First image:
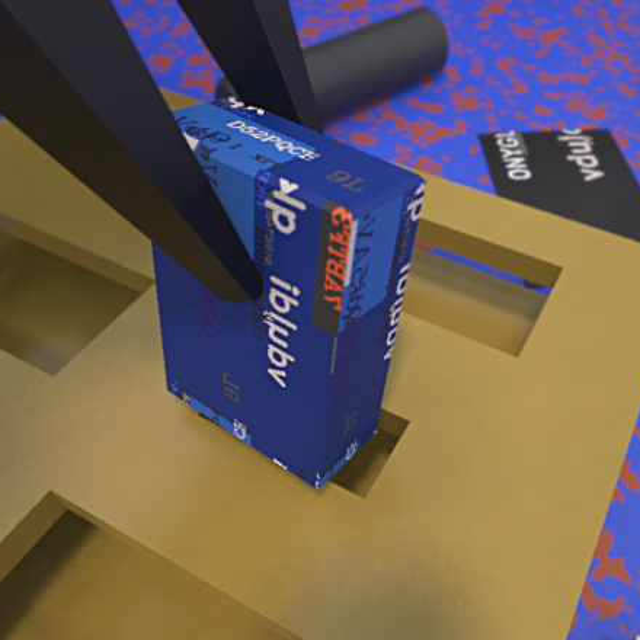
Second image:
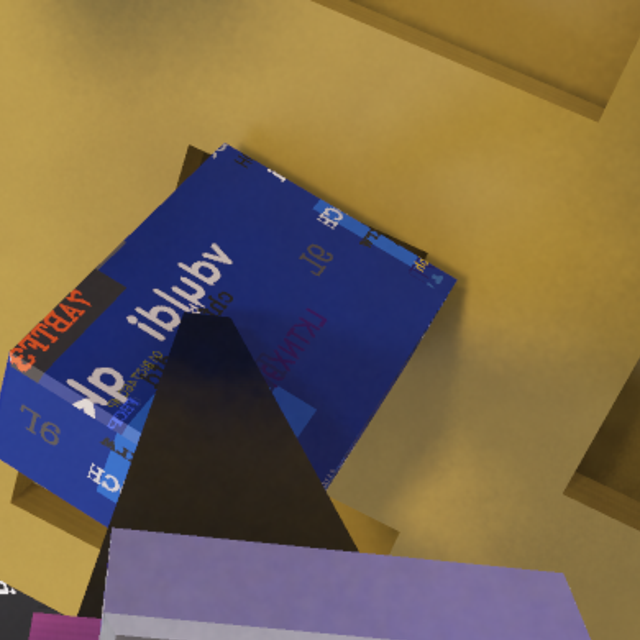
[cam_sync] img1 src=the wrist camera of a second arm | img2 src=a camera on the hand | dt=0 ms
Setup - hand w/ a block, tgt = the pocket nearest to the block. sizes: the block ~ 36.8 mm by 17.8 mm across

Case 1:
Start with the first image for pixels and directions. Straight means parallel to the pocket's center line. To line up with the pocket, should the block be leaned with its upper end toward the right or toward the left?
Its upper end should be leaned toward the left.
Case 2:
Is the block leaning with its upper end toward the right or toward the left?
Its upper end is leaning toward the right.
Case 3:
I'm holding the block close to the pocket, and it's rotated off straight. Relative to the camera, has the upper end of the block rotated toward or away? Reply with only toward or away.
away
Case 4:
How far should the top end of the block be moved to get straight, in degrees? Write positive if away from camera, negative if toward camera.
-9°
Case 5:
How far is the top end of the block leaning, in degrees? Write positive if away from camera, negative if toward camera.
+9°
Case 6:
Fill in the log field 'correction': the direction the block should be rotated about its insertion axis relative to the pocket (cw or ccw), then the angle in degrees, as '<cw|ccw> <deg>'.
ccw 6
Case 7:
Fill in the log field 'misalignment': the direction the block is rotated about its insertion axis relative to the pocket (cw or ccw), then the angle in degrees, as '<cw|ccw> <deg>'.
cw 6
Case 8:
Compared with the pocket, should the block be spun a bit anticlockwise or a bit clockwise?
anticlockwise
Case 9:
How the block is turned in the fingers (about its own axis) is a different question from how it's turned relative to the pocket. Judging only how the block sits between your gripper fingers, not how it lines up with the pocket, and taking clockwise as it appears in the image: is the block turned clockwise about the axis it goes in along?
Yes
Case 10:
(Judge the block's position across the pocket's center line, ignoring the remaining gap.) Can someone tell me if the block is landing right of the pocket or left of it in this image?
It's landing left of it.
